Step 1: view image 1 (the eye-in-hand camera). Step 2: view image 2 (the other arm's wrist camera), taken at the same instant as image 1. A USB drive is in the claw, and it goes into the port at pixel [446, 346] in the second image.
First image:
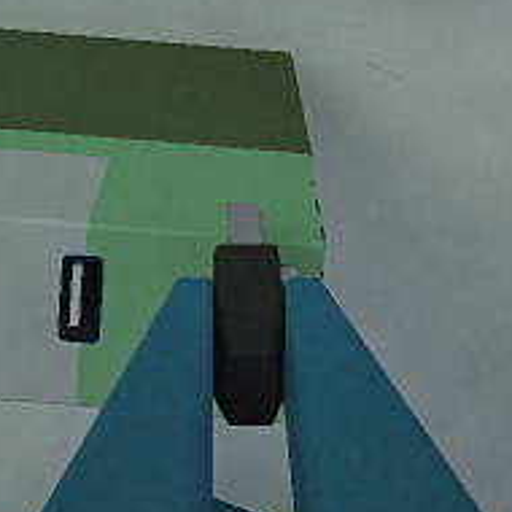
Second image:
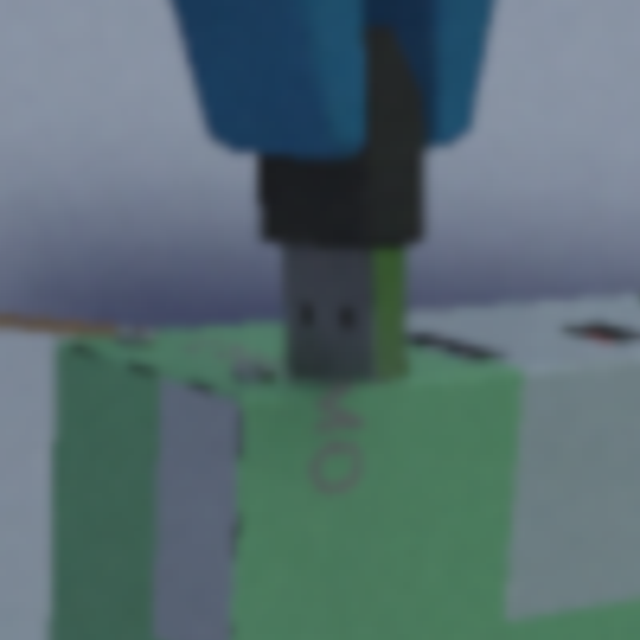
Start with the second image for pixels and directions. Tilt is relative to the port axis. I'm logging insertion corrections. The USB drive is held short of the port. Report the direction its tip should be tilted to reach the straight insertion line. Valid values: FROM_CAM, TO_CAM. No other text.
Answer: FROM_CAM
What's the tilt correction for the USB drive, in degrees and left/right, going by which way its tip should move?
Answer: 5.2° left
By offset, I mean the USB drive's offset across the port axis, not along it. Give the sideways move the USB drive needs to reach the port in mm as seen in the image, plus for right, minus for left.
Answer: +9 mm
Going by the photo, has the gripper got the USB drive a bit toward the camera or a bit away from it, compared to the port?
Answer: A bit toward the camera, 24 mm.
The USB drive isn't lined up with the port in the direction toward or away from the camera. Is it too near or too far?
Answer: Too near
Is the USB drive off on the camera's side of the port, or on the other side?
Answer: the camera's side
